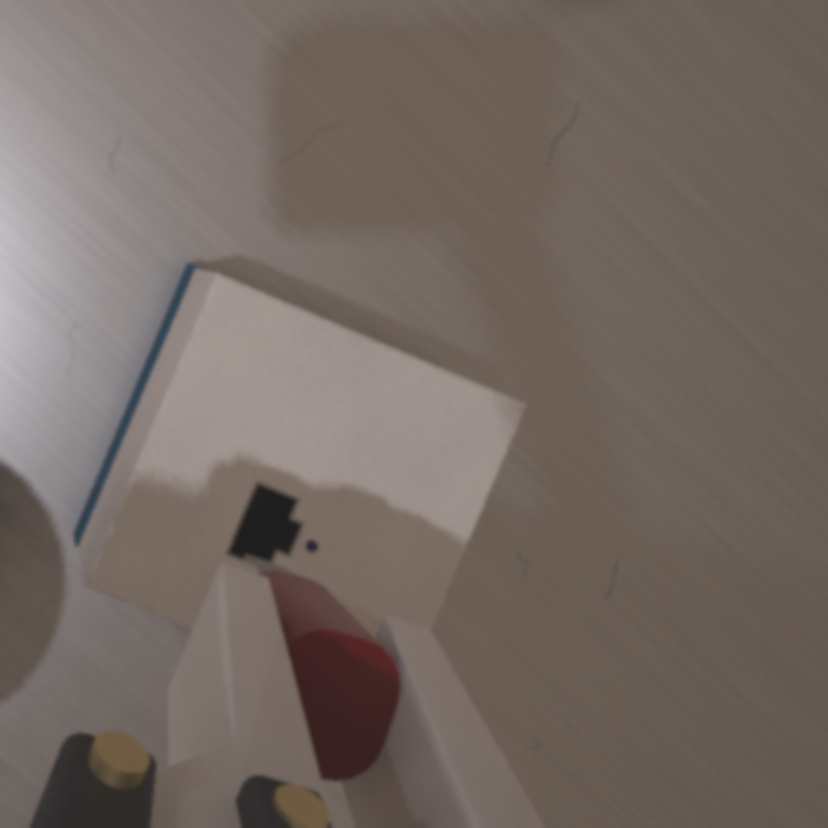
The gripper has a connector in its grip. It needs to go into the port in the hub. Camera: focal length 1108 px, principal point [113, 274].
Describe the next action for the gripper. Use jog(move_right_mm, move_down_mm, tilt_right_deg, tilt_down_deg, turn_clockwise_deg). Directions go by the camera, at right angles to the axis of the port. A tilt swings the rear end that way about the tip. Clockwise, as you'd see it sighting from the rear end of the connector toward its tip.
jog(4.9, -5.7, -1, 2, 4)
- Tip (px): [254, 599]
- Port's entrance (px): [262, 526]
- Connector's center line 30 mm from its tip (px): [309, 676]
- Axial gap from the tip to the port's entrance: 17 mm
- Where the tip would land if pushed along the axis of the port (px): [231, 562]
